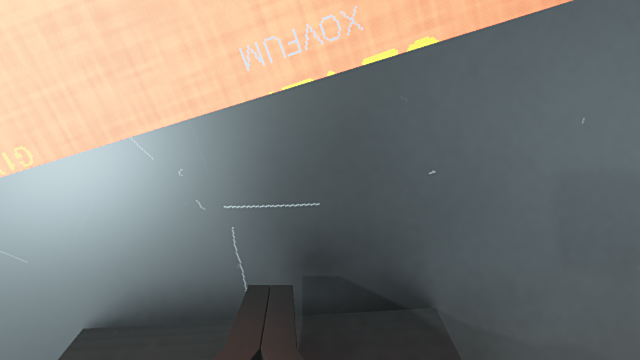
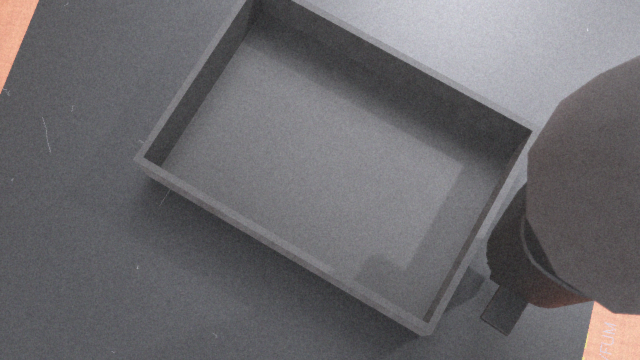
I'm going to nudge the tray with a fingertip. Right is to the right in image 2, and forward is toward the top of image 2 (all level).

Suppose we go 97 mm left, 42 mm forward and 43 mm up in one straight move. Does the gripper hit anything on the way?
Yes
